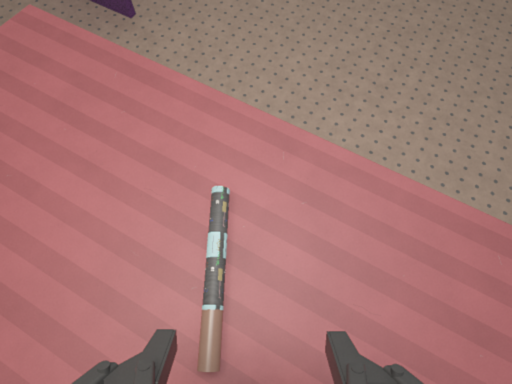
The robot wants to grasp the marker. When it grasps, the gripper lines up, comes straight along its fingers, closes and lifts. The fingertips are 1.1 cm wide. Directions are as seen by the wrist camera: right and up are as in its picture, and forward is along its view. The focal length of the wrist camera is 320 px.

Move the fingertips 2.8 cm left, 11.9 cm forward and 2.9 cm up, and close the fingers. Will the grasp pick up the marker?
Yes

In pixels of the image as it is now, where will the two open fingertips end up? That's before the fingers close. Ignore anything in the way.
(178, 237) and (260, 238)

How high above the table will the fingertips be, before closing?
0.9 cm

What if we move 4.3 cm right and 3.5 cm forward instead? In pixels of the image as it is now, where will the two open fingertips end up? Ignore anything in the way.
(268, 310) and (388, 312)

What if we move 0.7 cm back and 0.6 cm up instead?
(173, 333) and (328, 335)
